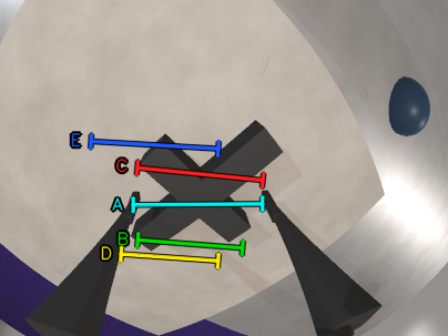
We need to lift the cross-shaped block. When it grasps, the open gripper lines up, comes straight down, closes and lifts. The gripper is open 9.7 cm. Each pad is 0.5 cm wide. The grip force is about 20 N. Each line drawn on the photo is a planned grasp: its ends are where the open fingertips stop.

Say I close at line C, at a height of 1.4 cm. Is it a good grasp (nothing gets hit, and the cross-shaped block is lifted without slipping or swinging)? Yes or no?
Yes
